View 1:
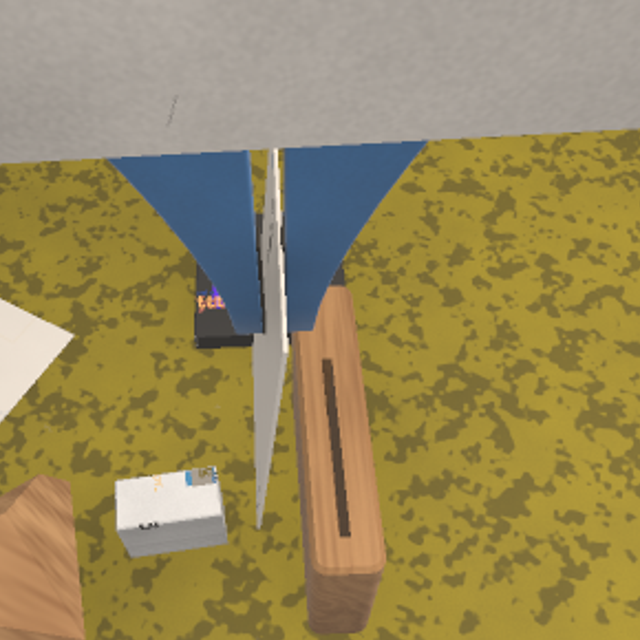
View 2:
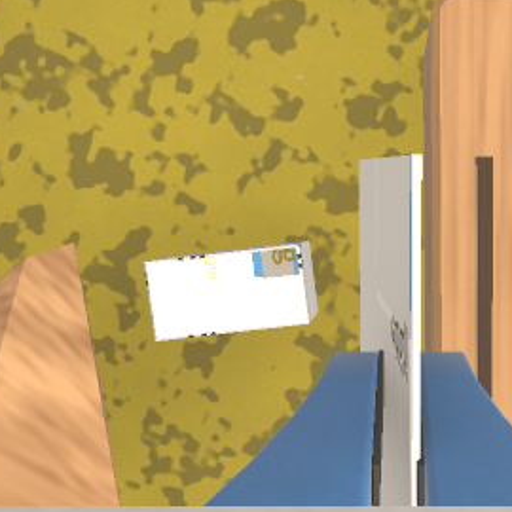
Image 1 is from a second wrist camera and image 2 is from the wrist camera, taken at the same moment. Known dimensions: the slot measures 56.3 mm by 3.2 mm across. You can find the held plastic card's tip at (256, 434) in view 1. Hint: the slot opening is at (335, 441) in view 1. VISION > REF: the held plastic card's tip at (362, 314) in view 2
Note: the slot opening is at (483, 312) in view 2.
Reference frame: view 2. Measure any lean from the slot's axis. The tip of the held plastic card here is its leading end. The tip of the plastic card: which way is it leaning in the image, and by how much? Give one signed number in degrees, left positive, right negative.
5°

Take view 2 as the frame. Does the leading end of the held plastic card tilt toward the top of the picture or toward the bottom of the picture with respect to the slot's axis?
up

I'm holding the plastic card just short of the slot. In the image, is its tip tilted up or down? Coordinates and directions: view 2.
Up
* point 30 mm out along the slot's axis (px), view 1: (340, 385)
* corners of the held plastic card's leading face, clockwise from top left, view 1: (252, 355), (255, 355), (260, 523), (256, 523)
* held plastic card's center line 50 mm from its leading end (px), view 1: (266, 334)
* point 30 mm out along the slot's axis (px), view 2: (499, 331)
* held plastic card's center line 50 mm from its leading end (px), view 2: (385, 369)
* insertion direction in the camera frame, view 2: [0.00, -0.13, 0.99]
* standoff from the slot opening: 6 mm
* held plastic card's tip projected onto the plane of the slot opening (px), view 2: (363, 311)
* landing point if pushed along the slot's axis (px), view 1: (257, 444)

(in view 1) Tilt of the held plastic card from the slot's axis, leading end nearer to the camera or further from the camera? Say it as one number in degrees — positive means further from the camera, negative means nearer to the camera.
2

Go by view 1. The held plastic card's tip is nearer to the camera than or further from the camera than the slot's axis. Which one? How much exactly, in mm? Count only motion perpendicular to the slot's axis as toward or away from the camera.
nearer, 1 mm

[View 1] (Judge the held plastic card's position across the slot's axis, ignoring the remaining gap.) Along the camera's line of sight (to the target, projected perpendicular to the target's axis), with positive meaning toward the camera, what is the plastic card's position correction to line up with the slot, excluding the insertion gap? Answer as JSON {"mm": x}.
{"mm": -1}
